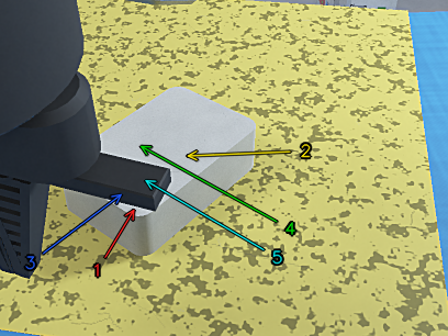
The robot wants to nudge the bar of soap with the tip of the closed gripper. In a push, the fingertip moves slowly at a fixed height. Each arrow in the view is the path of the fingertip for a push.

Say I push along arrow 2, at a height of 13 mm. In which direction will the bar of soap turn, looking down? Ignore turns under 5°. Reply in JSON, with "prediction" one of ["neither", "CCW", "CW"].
{"prediction": "CCW"}
